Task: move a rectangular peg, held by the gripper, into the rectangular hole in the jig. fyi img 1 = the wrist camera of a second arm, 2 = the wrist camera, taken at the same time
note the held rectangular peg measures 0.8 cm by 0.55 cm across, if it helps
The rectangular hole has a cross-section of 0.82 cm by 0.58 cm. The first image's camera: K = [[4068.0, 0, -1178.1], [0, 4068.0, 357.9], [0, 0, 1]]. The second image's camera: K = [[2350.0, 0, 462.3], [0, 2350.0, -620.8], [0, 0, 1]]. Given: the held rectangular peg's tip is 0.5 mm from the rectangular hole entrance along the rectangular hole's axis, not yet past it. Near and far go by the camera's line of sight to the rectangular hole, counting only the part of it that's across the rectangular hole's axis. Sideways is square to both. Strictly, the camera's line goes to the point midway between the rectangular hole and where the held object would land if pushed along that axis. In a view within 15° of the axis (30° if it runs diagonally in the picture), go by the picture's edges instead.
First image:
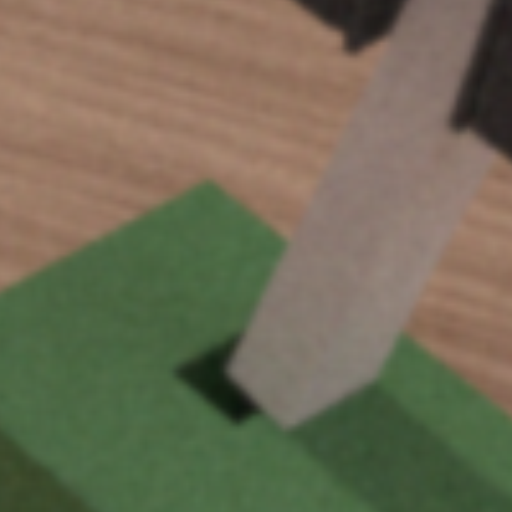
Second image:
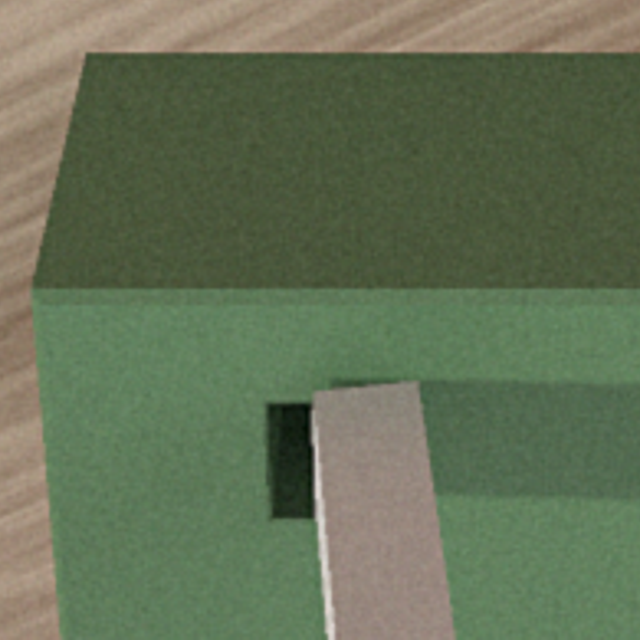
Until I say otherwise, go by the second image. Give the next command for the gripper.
Swing the rectangular peg's back end 7° left, pivoting on its tip. Shift the rectangular peg 2.2 mm left and 2.1 mm away from the camera. Then guide it straight in.
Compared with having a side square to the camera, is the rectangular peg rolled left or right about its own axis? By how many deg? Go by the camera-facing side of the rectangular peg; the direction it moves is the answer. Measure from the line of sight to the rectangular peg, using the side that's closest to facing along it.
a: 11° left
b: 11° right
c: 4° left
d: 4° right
d
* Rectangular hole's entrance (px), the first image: (250, 371)
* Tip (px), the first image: (300, 375)
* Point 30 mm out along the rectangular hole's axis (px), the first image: (352, 34)
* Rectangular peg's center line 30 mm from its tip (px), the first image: (454, 77)
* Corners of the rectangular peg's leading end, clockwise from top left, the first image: (226, 371), (314, 322), (374, 379), (285, 430)
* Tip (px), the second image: (366, 443)
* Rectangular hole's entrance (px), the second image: (323, 464)
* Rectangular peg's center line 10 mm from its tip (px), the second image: (384, 603)
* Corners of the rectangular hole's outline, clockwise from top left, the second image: (267, 405), (375, 405), (377, 521), (271, 521)
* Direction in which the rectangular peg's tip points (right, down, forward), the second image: [-0.13, -0.37, 0.92]
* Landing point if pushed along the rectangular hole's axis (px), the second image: (366, 436)
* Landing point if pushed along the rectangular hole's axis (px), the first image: (298, 381)
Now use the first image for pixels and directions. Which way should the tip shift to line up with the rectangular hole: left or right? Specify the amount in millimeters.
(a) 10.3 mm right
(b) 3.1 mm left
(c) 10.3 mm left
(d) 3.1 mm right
b
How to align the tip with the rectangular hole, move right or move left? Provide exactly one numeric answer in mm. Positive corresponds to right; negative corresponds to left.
-3.1
